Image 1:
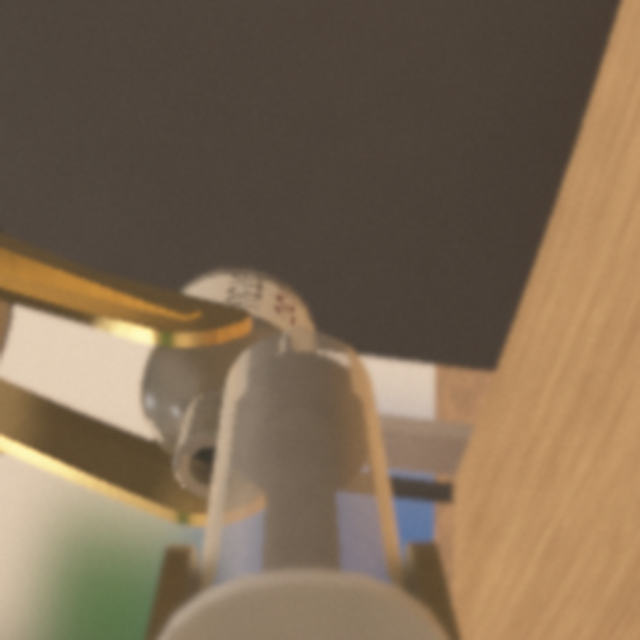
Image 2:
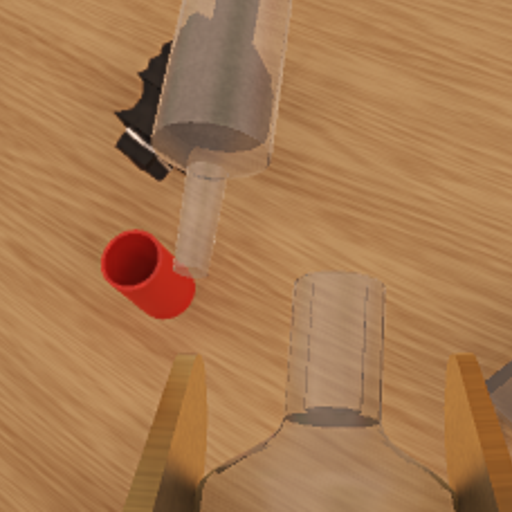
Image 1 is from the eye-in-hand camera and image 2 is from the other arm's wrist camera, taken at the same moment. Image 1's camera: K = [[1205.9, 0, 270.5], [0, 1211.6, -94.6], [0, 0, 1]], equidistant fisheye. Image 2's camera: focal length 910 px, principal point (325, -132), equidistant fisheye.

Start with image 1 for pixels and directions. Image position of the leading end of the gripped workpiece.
(298, 342)
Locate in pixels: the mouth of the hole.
(210, 466)
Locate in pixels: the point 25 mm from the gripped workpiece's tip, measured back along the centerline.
(299, 426)
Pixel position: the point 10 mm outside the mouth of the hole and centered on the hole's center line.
(203, 500)
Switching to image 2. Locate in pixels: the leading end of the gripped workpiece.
(190, 272)
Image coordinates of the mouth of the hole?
(339, 283)
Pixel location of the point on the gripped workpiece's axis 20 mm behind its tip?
(213, 138)
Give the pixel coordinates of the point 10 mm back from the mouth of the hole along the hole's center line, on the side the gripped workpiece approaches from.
(344, 203)
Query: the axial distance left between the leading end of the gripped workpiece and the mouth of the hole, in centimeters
0.44
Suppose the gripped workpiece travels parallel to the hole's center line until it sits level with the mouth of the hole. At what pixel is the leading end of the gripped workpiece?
(186, 304)
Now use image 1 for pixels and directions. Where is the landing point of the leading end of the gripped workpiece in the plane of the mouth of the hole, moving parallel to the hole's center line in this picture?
(299, 331)
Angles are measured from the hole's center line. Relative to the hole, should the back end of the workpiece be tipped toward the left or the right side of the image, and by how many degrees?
Toward the left side, 2 degrees
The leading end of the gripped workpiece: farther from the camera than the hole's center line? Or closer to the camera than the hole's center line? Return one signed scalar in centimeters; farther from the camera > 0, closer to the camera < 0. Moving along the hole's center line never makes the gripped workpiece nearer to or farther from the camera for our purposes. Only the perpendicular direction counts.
-2.13
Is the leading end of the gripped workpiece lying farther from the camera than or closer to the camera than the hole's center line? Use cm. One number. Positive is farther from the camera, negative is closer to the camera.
-2.13
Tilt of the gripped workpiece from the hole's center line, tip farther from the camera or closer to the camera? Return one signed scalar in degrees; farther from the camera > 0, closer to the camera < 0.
-1
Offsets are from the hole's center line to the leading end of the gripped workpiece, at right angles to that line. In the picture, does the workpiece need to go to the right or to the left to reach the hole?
It needs to go to the left.
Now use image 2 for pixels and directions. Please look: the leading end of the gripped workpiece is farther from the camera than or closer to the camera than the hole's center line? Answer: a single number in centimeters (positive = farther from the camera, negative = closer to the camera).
1.48
